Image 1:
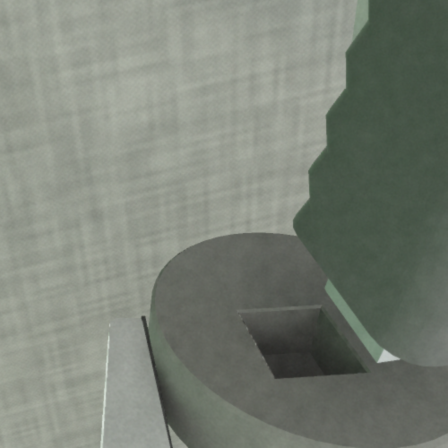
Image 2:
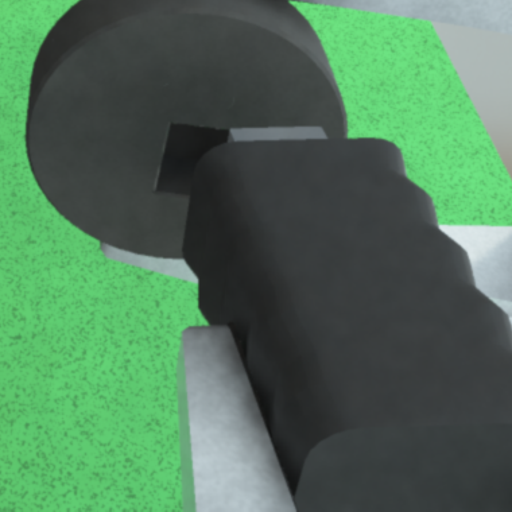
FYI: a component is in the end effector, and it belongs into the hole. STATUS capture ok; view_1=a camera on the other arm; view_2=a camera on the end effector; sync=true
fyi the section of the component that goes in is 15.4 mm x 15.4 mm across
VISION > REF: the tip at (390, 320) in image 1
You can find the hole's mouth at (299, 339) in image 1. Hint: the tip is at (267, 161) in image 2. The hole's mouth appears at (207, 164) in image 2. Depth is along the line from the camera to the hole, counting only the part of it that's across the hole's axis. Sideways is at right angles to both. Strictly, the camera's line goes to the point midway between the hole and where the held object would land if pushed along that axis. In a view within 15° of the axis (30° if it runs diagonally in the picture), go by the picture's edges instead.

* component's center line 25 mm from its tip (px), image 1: (443, 208)
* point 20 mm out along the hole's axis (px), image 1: (320, 251)
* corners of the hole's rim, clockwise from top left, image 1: (239, 311), (320, 306), (367, 370), (275, 377)
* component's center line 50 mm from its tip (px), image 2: (383, 412)
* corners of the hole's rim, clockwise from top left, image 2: (170, 124), (261, 135), (242, 204), (155, 192)
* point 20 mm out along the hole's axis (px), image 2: (218, 239)
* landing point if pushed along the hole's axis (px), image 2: (258, 125)
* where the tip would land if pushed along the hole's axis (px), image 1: (376, 365)
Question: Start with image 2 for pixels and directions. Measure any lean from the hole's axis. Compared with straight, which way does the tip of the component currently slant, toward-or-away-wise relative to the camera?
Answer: Toward the camera
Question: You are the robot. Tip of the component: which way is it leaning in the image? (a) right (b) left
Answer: b
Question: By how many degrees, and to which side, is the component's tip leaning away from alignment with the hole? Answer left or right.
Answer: 8 degrees, left
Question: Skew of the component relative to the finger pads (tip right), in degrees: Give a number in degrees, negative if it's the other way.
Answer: 0
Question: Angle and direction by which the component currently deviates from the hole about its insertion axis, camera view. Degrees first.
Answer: 5° counterclockwise
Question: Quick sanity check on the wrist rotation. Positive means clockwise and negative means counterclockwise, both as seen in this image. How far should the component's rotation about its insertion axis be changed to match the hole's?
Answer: 5°
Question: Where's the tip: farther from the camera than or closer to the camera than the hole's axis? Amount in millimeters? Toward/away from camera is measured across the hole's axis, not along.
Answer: closer, 7.3 mm
